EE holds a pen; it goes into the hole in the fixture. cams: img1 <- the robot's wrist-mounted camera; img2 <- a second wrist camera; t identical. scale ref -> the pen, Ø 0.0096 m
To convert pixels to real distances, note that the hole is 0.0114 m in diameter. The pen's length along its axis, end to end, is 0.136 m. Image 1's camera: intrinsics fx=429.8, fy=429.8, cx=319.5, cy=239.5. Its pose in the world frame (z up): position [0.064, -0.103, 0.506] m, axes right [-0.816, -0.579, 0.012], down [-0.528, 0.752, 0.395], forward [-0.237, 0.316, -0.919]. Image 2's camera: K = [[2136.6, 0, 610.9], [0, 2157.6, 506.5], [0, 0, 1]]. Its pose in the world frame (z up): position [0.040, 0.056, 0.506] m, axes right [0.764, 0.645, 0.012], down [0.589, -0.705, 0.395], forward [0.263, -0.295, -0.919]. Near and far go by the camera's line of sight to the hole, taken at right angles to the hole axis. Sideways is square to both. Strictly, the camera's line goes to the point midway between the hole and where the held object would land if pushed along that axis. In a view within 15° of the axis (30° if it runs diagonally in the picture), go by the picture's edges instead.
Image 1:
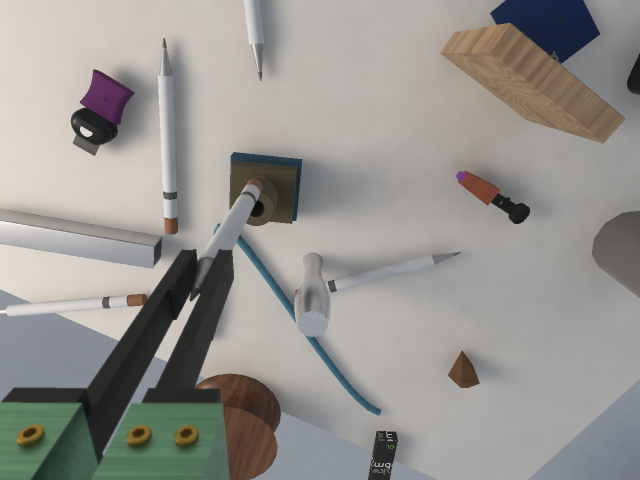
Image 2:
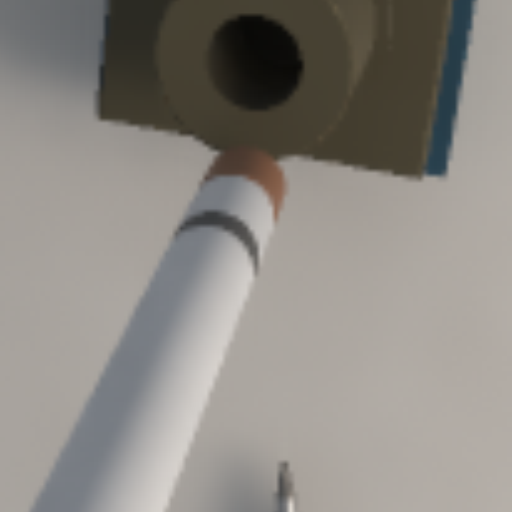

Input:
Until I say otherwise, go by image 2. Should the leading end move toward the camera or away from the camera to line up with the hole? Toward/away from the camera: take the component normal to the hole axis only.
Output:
toward

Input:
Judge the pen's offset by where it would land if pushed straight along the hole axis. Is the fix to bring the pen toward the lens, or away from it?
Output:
Toward the lens, 13.0 mm.

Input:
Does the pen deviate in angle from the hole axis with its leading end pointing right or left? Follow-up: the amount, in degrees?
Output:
left, 1°

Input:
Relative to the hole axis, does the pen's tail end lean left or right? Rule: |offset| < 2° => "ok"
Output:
ok
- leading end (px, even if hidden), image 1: [254, 186]
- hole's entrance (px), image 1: [255, 208]
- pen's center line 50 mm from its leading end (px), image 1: [240, 212]
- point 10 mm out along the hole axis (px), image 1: [253, 213]
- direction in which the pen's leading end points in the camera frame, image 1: [0.01, -0.38, 0.92]
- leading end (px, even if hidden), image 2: [246, 183]
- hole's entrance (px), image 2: [254, 63]
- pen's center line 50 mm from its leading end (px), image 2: [185, 319]
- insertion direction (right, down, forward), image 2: [-0.01, -0.39, 0.92]
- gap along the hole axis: 0.2 mm
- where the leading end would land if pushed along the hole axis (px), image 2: [247, 182]
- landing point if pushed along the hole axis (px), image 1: [254, 186]
